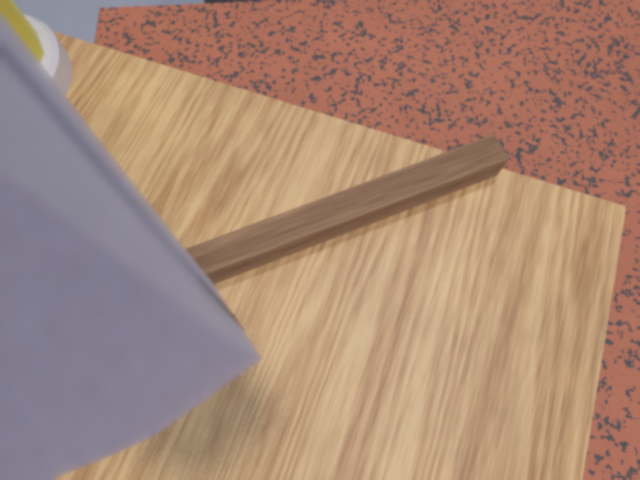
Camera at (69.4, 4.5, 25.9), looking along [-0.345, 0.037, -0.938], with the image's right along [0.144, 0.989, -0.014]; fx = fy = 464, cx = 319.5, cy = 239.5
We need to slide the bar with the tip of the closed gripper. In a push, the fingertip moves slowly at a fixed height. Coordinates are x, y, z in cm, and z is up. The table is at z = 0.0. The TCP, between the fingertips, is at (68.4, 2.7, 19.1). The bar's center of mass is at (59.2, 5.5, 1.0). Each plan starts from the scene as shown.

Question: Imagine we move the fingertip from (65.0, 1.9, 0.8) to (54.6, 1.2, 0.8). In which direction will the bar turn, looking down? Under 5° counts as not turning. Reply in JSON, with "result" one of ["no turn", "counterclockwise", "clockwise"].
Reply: {"result": "clockwise"}

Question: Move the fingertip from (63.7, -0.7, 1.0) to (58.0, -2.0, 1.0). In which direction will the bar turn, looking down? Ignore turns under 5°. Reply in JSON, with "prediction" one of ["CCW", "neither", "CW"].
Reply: {"prediction": "CW"}

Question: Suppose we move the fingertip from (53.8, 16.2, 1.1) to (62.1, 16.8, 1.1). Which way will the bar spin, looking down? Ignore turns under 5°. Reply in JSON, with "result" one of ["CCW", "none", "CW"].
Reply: {"result": "CW"}

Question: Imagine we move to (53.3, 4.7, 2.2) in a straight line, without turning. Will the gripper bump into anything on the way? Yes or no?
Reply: No

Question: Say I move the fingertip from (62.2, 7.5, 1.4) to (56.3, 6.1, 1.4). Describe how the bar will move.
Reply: It slides, and turns counterclockwise by about 20° (seen from above).

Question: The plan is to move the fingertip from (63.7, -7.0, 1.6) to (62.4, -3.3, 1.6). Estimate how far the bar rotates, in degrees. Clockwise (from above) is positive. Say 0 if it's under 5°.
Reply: 0
